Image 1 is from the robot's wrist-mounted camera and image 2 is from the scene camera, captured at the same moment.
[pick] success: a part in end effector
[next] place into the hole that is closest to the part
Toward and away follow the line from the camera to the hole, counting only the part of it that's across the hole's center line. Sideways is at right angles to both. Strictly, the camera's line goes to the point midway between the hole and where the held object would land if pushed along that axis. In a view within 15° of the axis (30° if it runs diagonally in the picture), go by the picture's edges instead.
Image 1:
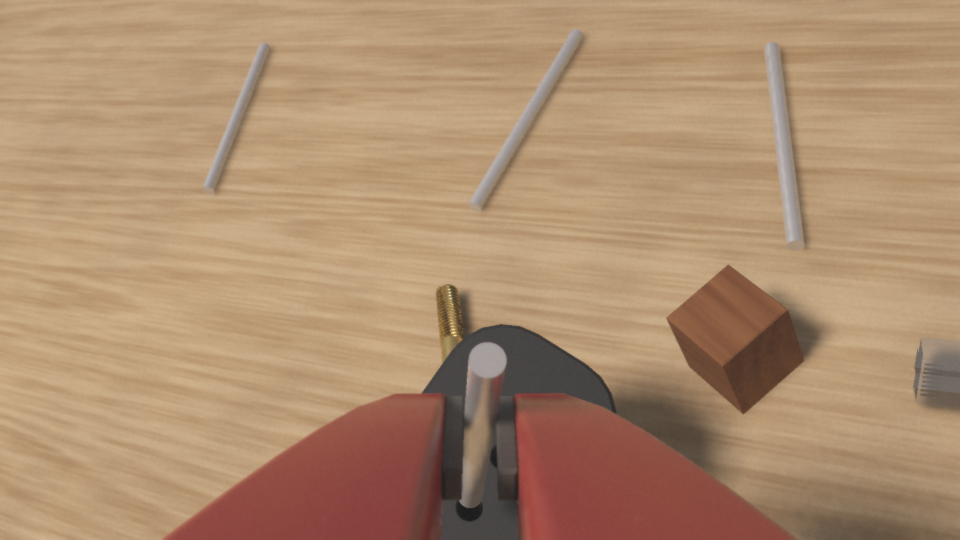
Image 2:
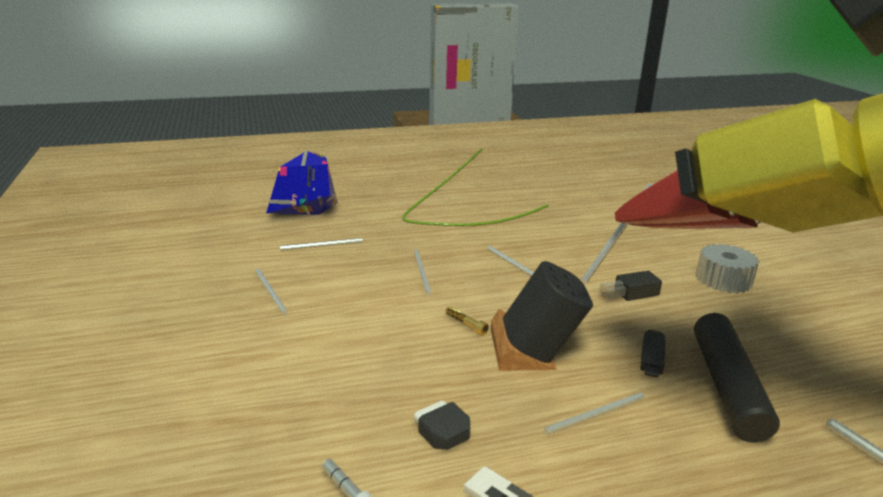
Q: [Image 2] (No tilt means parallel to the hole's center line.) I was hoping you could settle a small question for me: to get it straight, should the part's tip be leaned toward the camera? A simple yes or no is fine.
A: No

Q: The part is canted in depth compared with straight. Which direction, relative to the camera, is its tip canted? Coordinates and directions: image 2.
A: Toward the camera
